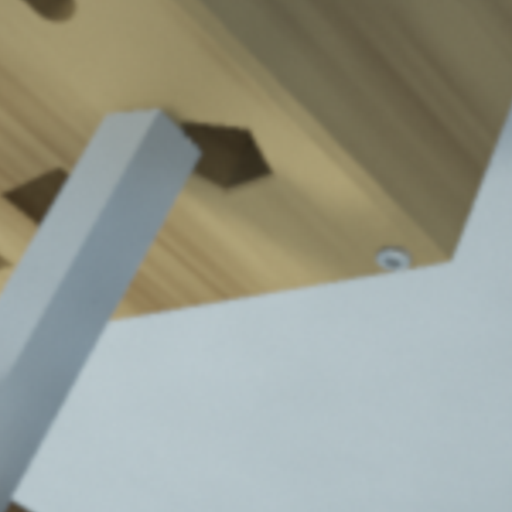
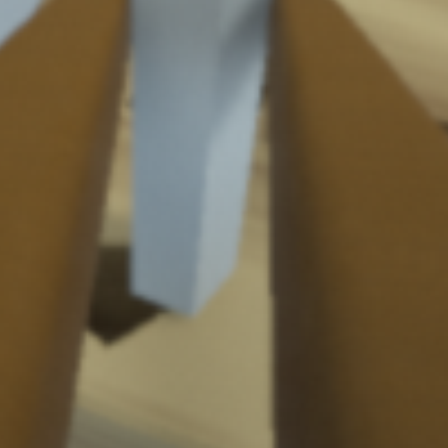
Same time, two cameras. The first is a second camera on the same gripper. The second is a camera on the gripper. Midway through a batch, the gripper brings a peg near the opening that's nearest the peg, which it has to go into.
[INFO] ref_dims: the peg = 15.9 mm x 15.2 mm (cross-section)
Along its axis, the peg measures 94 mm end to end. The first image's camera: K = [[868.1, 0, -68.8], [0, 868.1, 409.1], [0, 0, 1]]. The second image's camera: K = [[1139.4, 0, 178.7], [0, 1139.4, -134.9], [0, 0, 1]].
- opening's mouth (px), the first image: (217, 158)
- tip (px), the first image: (152, 140)
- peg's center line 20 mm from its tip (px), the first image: (95, 240)
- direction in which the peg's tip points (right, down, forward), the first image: [0.49, -0.84, 0.23]
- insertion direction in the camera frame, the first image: [0.46, -0.86, 0.24]
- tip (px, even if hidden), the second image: (179, 265)
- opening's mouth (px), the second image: (113, 288)
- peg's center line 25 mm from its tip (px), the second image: (184, 183)
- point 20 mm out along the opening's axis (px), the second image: (105, 225)
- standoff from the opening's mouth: 0 mm
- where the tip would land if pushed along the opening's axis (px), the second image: (179, 267)
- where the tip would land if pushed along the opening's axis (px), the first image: (153, 137)
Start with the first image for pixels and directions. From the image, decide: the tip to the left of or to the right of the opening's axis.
left
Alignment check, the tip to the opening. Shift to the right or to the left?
right
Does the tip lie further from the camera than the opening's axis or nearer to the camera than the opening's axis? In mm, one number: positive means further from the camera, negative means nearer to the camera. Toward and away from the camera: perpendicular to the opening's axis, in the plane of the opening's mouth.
+2
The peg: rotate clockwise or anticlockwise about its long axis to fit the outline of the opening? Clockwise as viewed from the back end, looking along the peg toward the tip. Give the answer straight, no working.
clockwise
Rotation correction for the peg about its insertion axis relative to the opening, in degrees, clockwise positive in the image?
+17
